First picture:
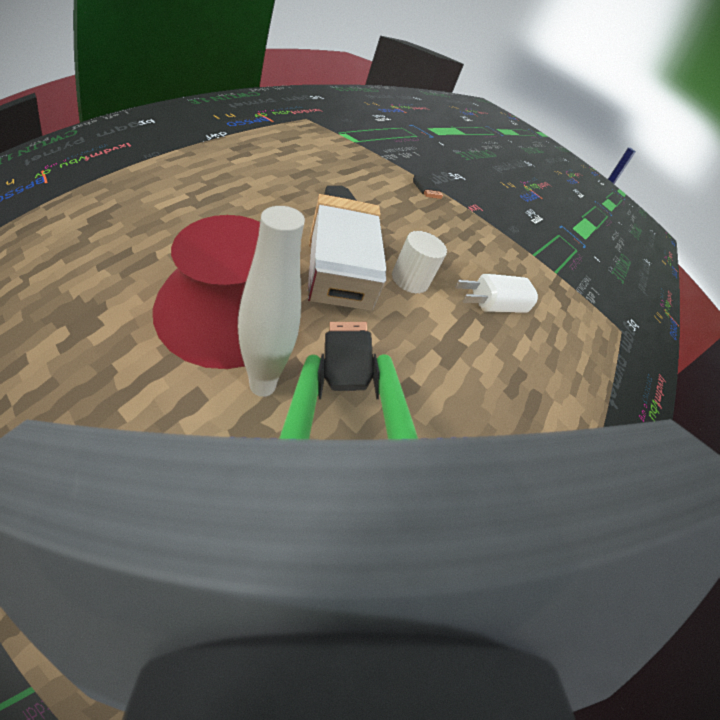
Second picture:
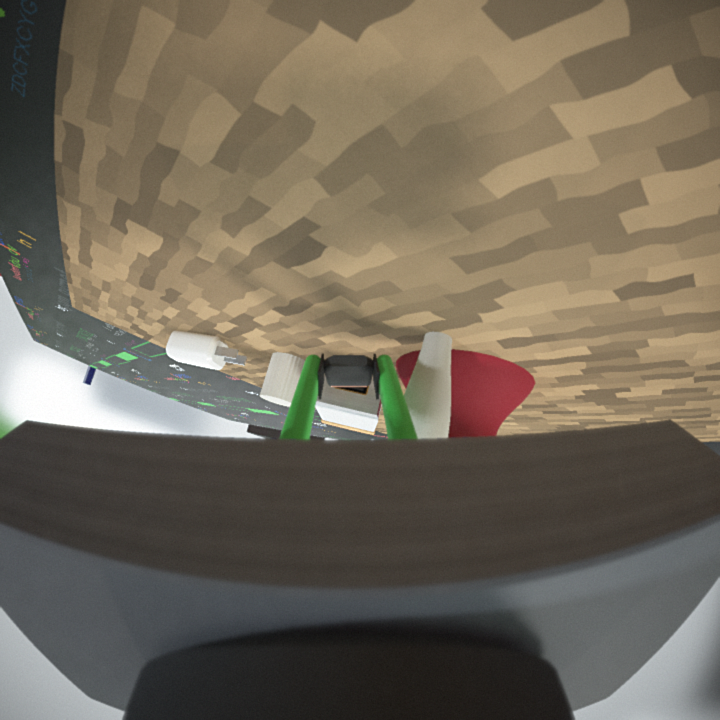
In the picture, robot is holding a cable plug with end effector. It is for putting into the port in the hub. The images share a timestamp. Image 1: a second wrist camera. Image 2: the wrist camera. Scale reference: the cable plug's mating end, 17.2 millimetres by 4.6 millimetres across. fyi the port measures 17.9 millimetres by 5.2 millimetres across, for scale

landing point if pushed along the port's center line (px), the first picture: (347, 288)
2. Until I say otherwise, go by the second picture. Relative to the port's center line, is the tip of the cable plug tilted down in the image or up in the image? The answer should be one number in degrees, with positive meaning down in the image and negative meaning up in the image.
1
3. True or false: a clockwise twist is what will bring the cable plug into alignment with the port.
True
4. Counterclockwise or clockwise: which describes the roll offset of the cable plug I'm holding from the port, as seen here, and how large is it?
Counterclockwise, 14°.
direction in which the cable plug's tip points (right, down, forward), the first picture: [-0.01, -0.83, 0.56]
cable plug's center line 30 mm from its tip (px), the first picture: (348, 380)
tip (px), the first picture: (348, 324)
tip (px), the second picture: (349, 382)
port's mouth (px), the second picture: (351, 386)
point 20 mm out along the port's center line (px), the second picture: (350, 376)
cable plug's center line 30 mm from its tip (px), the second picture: (348, 363)
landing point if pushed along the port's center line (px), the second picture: (349, 393)
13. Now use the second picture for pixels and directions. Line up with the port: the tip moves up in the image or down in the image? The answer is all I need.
up
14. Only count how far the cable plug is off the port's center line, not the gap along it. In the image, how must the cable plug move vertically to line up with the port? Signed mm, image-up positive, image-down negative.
+4.0 mm
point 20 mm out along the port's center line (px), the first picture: (346, 323)
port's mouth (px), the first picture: (345, 294)
